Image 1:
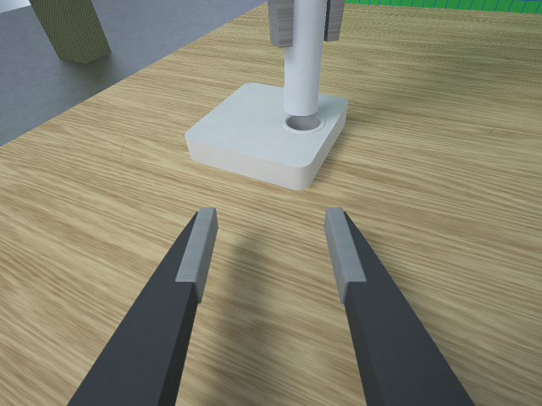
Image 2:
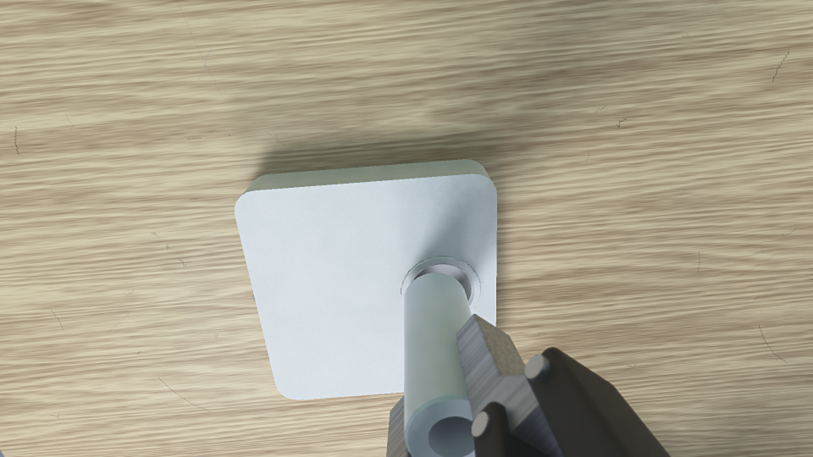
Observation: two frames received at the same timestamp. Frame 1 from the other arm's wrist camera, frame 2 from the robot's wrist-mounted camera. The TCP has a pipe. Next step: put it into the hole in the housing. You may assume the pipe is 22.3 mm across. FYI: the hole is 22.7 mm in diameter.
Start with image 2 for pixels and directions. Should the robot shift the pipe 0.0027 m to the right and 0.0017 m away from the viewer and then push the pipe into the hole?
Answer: No. Swing the pipe's tail end 5.1° away from the viewer, pivoting on its tip. Then make that move, and push it straight in.
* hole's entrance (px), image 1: (303, 120)
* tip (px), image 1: (300, 108)
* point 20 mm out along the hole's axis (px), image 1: (304, 92)
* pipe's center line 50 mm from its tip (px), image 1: (305, 22)
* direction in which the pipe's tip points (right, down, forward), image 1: [0.01, 0.76, 0.65]
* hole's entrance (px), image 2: (441, 292)
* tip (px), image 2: (435, 301)
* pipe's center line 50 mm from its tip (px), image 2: (448, 397)
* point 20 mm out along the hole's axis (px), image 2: (447, 325)
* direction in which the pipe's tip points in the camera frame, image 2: [0.00, -0.32, 0.95]
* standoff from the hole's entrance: 0.0075 m
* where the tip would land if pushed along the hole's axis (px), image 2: (433, 290)
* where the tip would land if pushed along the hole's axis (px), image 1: (300, 119)
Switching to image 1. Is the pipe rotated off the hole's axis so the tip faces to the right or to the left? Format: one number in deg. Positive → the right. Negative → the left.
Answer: -1.2
